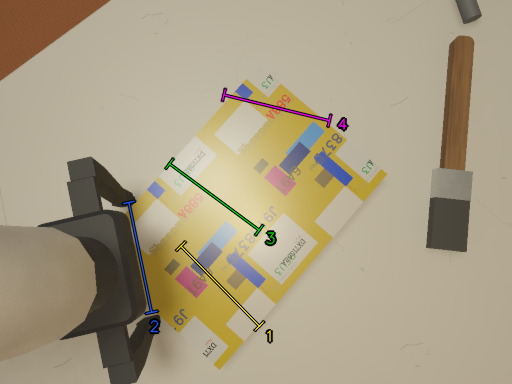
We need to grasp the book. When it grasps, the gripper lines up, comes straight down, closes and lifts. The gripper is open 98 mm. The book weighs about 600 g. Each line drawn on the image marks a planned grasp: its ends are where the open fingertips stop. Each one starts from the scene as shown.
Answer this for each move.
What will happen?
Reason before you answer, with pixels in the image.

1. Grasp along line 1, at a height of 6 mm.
Open fingertips: (180, 246) and (259, 326)
Way in: a finger hits the book at (166, 245).
Answer: A finger hits the book on the way in.

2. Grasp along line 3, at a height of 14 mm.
Open fingertips: (169, 163) and (259, 230)
Way in: a finger hits the book at (270, 229).
Answer: A finger hits the book on the way in.
